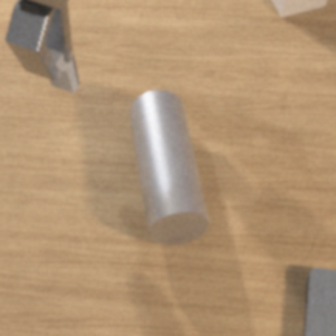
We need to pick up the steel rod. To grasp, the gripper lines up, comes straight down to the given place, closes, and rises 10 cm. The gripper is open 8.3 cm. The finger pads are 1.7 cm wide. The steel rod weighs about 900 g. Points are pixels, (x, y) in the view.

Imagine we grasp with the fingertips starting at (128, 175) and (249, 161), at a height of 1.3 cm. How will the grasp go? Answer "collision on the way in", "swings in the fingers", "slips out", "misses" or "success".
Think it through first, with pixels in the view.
Way in: clear.
The fingers overlap it by 2.6 cm from their tips.
Width at the pads: 3.8 cm
Once gripped, the pads press on it head-on.
Weight: about 900 g
Center of mass: (167, 167), 0.2 cm horizontally from the middle of where it's gripped
The pads can hold that.
Answer: success
